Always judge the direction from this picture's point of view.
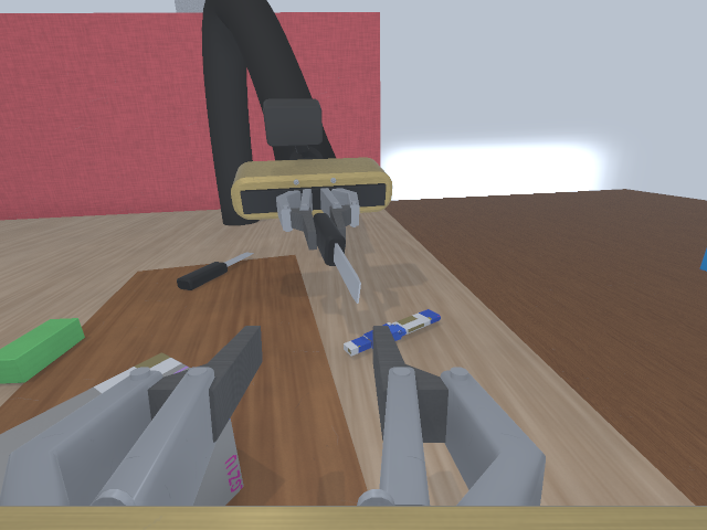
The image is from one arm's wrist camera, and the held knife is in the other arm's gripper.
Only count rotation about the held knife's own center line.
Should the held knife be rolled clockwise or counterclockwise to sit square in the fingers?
Counterclockwise
